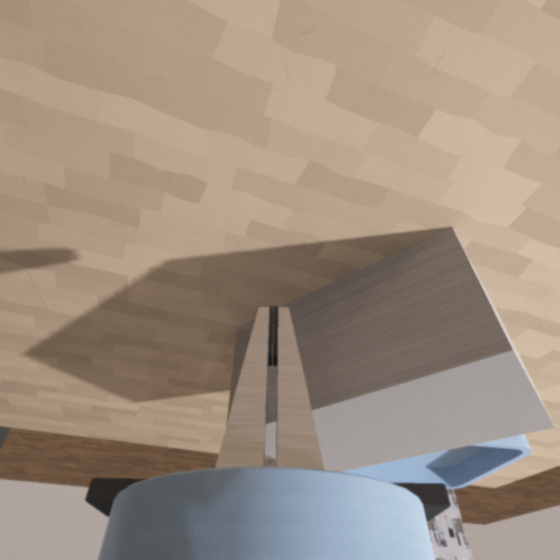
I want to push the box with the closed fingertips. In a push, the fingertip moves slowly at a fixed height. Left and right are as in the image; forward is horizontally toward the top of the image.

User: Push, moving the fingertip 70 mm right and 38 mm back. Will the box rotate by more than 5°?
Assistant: Yes.
